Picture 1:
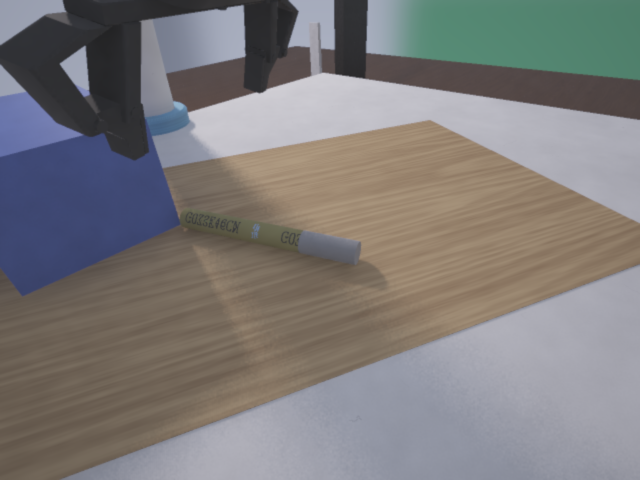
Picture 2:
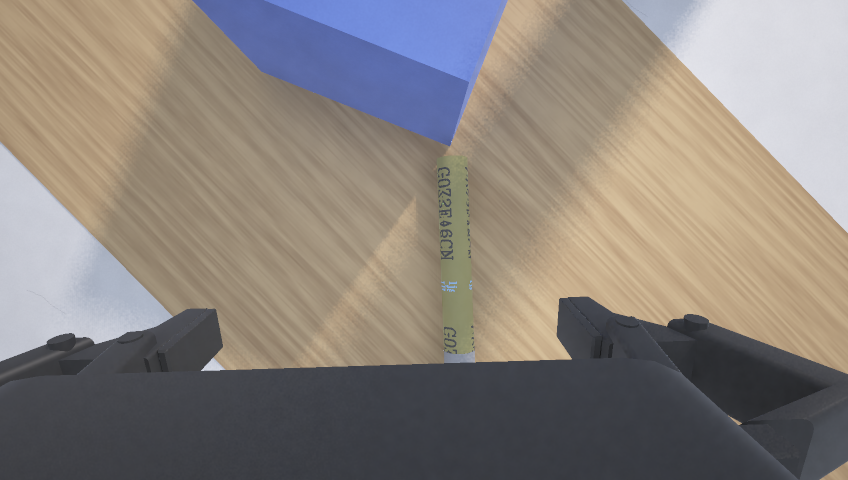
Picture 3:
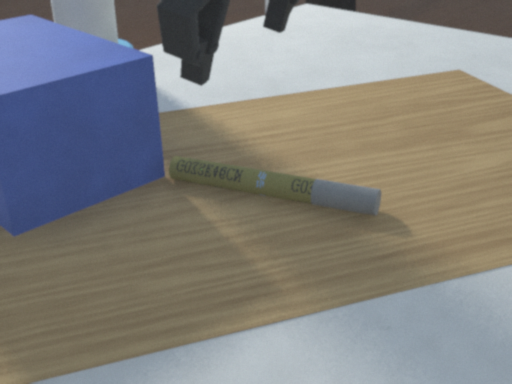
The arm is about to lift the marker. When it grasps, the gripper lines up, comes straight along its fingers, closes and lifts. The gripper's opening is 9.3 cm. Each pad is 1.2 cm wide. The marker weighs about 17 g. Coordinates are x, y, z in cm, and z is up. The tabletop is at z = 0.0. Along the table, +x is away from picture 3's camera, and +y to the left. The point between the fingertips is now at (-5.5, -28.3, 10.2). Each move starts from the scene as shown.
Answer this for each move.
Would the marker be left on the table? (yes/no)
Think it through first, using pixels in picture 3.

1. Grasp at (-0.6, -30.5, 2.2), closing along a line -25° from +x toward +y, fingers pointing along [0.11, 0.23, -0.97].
Open fingertips: (246, 175) and (303, 121)
Their height above the table: 2.2 cm
Way in: clear.
Between the pads: nothing. They close 0.5 cm short of it.
Answer: yes

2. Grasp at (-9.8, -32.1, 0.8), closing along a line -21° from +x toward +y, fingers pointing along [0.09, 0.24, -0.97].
Open fingertips: (283, 284) and (333, 199)
Their height above the table: 0.8 cm
Way in: a finger hits the marker at (348, 186).
Answer: yes
